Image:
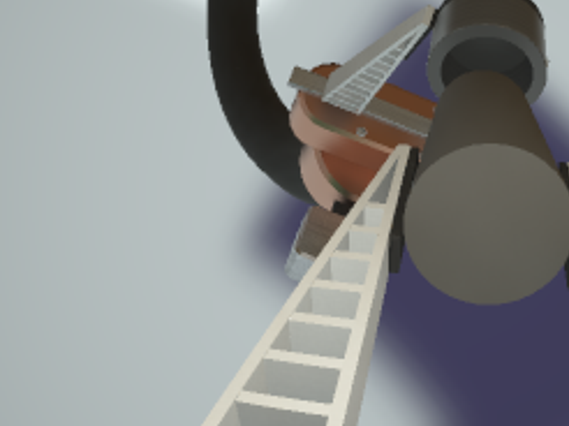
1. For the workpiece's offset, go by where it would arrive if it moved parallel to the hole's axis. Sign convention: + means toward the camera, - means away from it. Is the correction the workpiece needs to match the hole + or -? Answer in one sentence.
The correction is +.

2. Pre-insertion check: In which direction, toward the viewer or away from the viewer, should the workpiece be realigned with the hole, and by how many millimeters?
Toward the viewer, 2 mm

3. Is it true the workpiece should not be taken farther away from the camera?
Yes

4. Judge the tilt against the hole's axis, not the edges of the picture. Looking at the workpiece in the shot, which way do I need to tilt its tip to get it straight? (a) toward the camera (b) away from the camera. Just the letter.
a
